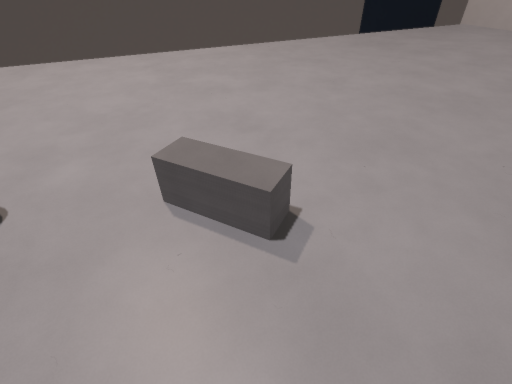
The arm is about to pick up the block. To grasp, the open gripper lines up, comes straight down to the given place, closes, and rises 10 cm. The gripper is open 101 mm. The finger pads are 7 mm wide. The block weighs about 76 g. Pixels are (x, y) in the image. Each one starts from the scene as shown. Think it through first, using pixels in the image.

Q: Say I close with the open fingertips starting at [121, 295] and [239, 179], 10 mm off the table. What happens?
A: Way in: clear.
The fingers overlap it by 26 mm from their tips.
Width at the pads: 28 mm
Once gripped, the pads press on it head-on.
Weight: about 76 g
Center of mass: [222, 184], 1 mm horizontally from the middle of where it's gripped
The pads can hold that.
Answer: It's held firmly, and lifts cleanly.

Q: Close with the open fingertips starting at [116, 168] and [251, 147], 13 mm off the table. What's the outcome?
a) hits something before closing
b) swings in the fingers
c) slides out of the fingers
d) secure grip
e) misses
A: Way in: clear.
Between the pads: nothing. They close 6 mm to the side of it.
Answer: e

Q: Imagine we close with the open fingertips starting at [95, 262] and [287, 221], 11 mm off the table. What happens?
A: Way in: clear.
The fingers overlap it by 24 mm from their tips.
They only catch its edge, so the first finger pushes it aside.
Answer: A finger catches its edge, and pushes it aside.

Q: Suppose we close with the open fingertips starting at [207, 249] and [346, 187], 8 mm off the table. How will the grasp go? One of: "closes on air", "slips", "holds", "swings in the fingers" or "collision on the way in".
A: Way in: clear.
The fingers overlap it by 28 mm from their tips.
They meet a corner or a slope.
That's too steep for friction to hold.
Answer: slips

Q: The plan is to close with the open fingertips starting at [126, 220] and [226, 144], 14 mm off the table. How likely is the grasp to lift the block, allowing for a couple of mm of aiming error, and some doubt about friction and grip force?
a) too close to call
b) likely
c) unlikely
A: Way in: clear.
The fingers overlap it by 22 mm from their tips.
Width at the pads: 29 mm
Once gripped, the pads press on it head-on.
Weight: about 76 g
Center of mass: [222, 184], 32 mm horizontally from the middle of where it's gripped
The pads can hold that.
Answer: b
